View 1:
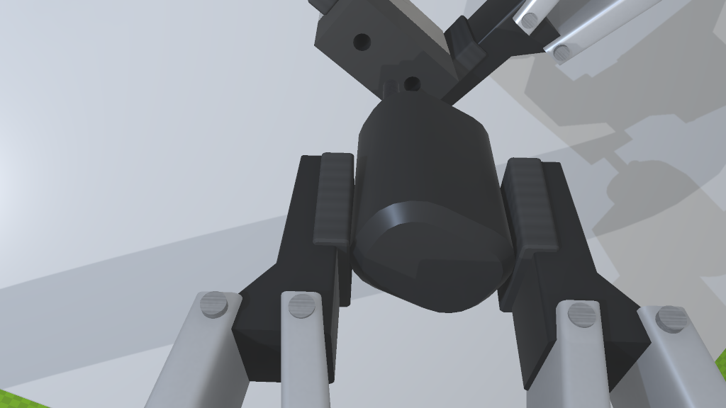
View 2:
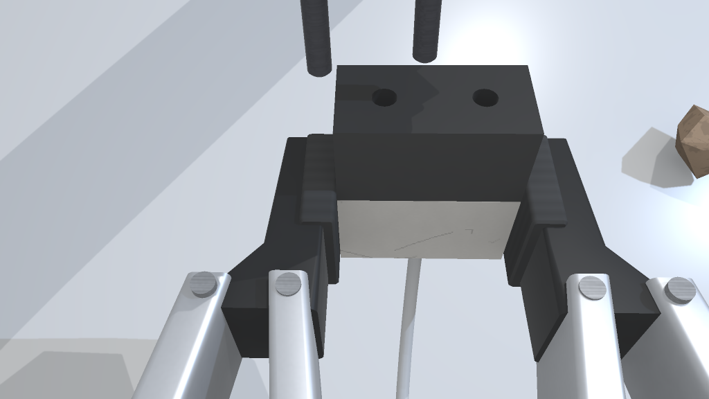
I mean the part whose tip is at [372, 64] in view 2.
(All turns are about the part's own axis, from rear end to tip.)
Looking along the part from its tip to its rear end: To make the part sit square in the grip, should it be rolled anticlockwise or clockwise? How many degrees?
clockwise, 29°
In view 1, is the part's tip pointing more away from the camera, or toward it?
away
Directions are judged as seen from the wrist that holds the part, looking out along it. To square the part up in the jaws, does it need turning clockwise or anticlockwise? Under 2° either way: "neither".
anticlockwise
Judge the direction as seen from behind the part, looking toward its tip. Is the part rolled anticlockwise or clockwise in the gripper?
clockwise
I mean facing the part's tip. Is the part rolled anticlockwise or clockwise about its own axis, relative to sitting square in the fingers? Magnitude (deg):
anticlockwise, 29°
